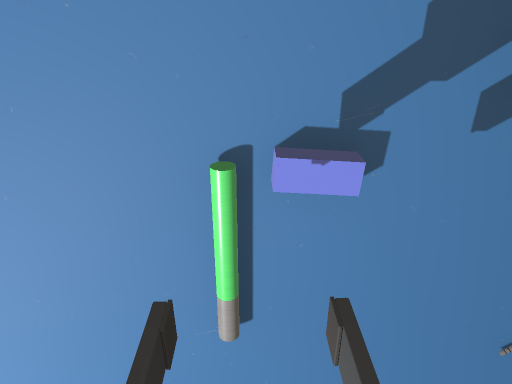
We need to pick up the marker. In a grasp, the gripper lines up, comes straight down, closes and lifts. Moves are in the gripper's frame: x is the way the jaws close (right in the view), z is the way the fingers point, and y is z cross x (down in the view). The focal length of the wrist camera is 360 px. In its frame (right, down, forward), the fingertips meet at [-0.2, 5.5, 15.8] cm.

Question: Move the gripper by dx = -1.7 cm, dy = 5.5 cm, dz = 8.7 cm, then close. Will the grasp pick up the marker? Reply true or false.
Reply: true

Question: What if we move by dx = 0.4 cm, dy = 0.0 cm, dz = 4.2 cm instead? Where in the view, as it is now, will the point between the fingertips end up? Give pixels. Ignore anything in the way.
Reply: [258, 259]

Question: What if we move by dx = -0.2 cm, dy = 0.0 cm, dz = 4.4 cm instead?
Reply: [247, 257]

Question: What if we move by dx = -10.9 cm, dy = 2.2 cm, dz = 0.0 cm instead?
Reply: [15, 356]

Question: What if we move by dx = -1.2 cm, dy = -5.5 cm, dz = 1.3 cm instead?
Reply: [220, 192]
